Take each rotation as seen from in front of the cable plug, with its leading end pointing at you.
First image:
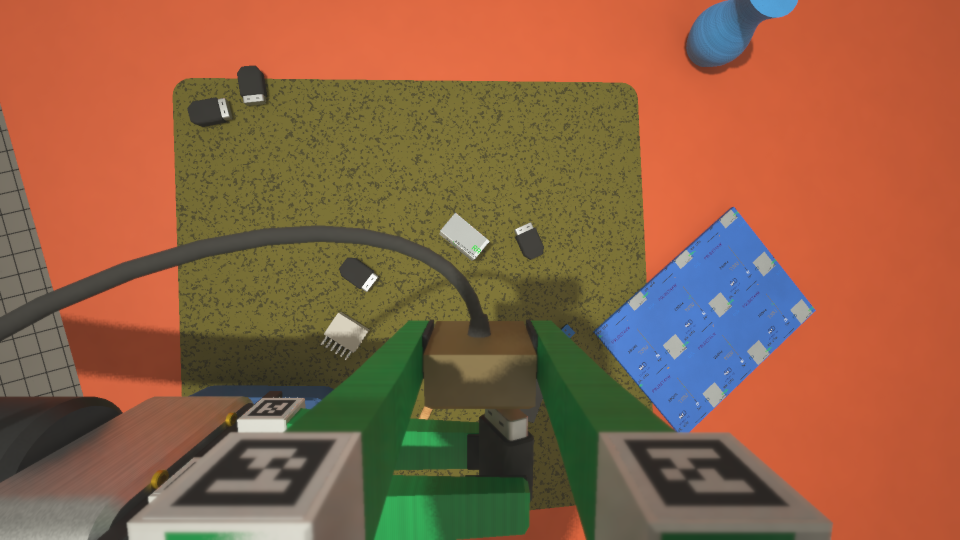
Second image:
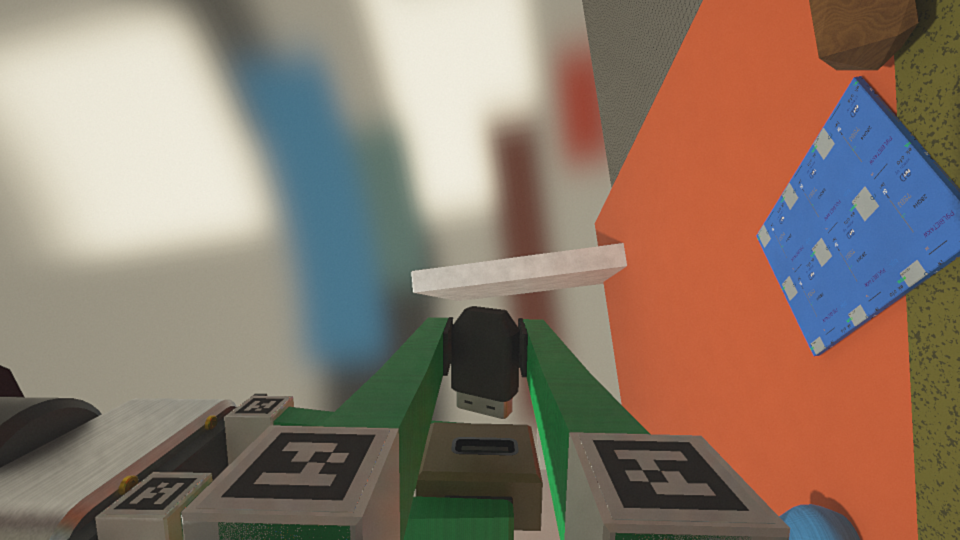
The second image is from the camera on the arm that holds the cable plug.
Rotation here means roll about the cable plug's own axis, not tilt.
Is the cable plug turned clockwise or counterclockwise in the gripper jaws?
Counterclockwise
